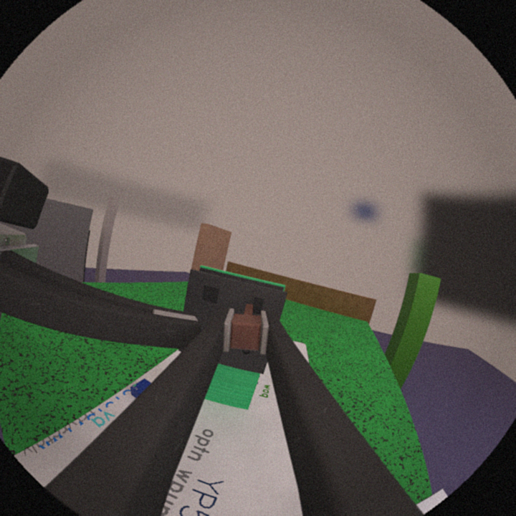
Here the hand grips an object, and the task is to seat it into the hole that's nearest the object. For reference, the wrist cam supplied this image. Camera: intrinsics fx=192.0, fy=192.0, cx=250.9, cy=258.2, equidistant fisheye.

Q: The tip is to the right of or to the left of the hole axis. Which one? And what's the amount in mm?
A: 5.4 mm left

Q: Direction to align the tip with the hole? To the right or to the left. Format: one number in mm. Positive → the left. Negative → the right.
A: -5.4

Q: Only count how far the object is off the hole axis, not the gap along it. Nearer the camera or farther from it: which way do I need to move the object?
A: Nearer the camera.

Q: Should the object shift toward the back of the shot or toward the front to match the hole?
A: Toward the front

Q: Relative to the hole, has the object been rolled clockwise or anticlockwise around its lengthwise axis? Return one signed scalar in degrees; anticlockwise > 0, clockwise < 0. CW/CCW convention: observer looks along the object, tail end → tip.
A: 9

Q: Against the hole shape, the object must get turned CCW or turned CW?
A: CW

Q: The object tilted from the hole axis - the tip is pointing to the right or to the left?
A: left

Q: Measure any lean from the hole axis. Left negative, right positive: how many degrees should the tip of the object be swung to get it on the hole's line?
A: 2°

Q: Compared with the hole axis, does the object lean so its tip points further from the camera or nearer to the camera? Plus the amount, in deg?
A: 2° further

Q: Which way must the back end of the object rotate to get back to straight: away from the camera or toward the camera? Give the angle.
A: Away from the camera, 2°

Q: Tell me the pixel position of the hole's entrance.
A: (257, 306)

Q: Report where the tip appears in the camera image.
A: (249, 310)

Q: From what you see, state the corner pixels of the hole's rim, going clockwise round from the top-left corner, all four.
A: (255, 297), (263, 299), (259, 314), (251, 312)

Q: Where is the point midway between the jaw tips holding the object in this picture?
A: (246, 322)

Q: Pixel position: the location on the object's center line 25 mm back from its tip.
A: (247, 320)

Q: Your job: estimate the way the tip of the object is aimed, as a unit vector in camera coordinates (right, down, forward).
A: [0.03, 0.01, 1.00]

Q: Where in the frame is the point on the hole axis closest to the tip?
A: (257, 306)

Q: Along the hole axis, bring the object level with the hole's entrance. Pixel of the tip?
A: (249, 309)

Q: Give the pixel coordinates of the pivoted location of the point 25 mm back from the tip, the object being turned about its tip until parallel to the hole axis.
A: (246, 322)
